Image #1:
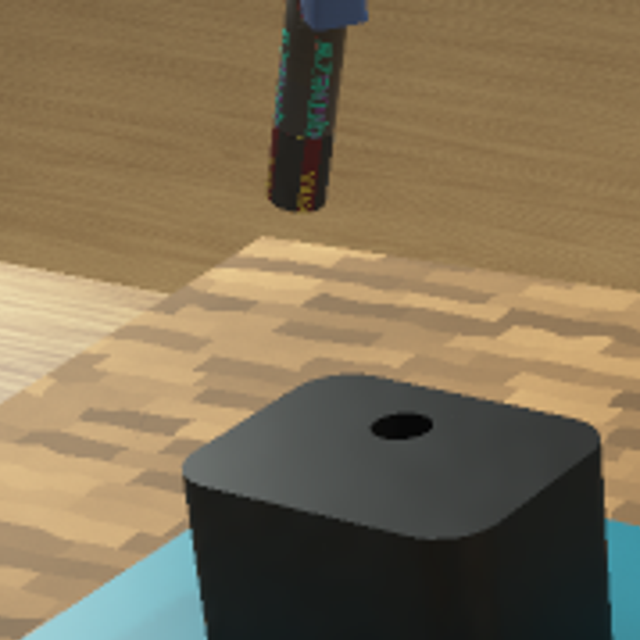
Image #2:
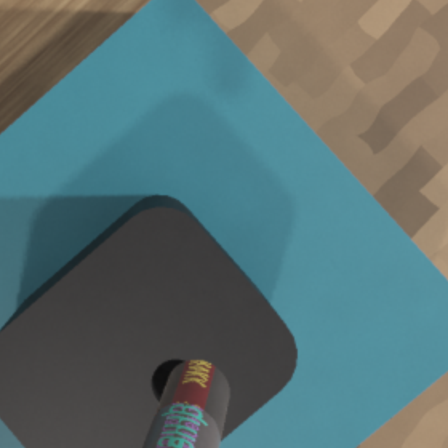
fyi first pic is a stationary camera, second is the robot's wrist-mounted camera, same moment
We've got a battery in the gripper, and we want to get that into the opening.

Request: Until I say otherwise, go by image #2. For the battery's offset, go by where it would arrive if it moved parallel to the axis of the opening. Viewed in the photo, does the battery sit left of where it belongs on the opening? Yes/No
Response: No
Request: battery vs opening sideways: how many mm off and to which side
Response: 4 mm, right
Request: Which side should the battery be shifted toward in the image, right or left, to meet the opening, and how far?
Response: Left, 4 mm
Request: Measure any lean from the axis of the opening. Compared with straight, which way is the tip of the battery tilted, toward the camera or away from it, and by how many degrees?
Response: Toward the camera, 8°
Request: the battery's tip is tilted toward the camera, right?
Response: yes
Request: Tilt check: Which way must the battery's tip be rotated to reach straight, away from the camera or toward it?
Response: The tip must be rotated 8° away from the camera.
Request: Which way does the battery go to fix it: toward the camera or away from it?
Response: Away from the camera, 14 mm.
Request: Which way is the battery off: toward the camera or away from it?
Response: Toward the camera, 14 mm.
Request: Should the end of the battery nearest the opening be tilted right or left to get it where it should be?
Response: left
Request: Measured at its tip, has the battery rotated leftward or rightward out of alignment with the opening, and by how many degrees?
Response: Rightward, 13°
